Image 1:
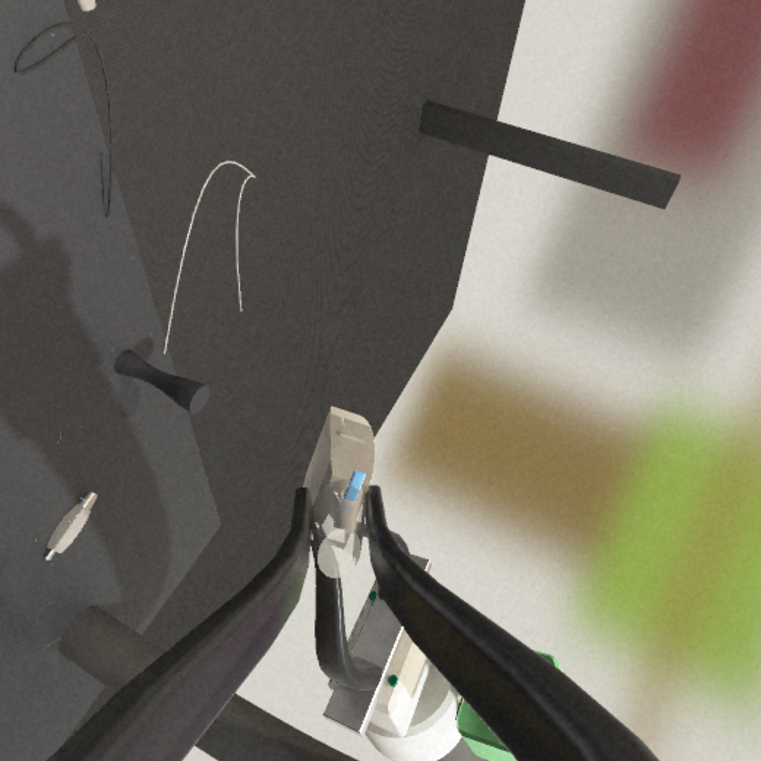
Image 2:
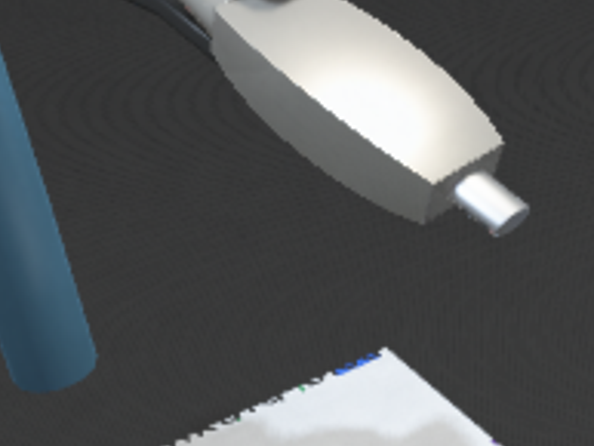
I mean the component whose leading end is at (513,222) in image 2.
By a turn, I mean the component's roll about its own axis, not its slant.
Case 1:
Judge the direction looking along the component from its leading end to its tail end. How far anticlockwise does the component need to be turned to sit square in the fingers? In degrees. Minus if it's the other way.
-21
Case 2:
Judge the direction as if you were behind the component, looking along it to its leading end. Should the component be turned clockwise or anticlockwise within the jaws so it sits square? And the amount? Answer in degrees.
21 deg anticlockwise
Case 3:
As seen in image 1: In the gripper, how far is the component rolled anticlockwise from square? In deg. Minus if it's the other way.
-21
